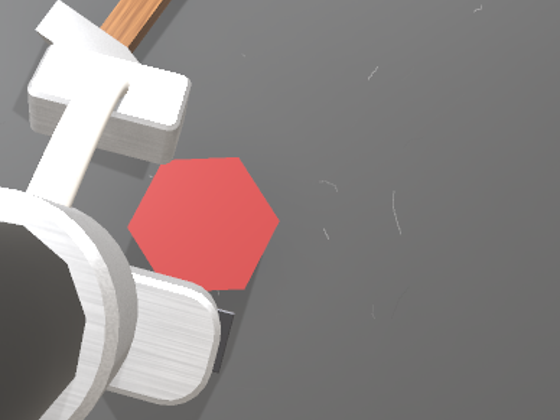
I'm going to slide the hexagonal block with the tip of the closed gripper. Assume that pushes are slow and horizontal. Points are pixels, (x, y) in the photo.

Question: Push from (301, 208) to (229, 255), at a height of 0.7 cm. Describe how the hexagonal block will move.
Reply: It slides, and turns clockwise by about 30° (seen from above).
